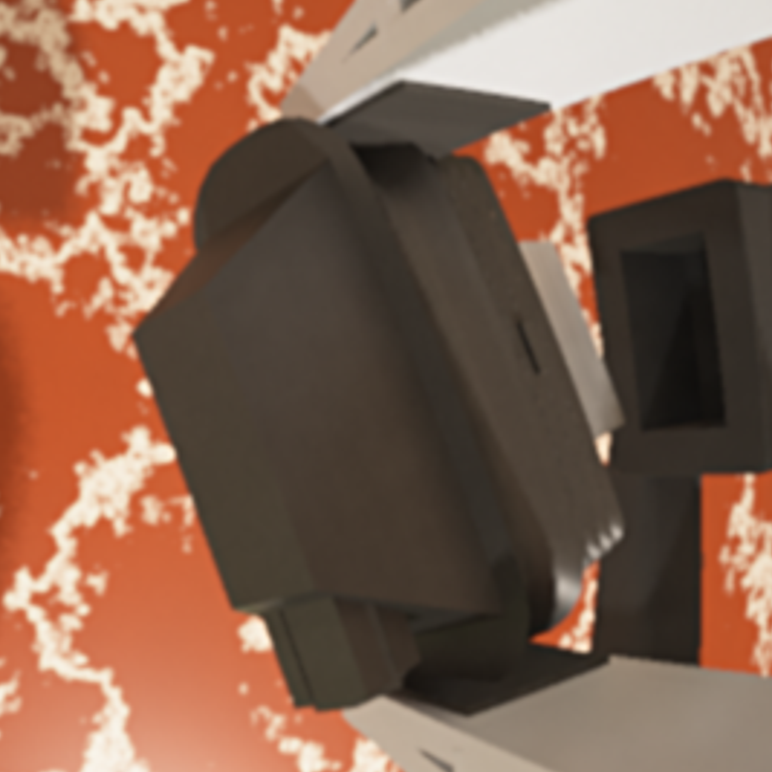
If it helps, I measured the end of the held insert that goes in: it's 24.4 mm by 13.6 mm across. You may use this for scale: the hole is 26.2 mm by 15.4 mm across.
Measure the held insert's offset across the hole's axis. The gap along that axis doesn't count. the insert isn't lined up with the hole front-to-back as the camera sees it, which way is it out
back, away from the camera
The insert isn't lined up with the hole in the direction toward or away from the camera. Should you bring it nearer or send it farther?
Nearer
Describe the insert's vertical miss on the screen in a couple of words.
Too far down
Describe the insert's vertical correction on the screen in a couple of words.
Move it up
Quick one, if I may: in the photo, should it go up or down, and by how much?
Up, 0.7 mm
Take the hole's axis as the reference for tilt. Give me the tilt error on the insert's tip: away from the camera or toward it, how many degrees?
Away from the camera, 21.0°
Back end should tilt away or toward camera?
away
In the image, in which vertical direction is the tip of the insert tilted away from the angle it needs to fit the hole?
Up
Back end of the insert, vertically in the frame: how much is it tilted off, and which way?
5.3°, down
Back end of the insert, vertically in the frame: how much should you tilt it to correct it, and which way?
5.3°, up
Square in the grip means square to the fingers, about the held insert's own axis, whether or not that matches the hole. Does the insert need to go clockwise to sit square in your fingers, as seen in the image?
Yes
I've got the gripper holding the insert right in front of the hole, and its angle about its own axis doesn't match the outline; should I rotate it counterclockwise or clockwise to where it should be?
Rotate it 12.6° clockwise.
